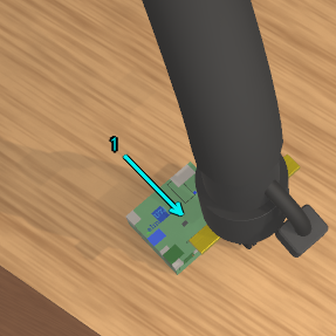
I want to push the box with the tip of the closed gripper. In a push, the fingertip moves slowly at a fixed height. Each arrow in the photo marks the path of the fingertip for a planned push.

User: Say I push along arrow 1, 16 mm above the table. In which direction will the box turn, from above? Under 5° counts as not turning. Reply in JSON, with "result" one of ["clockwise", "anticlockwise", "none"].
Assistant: {"result": "none"}
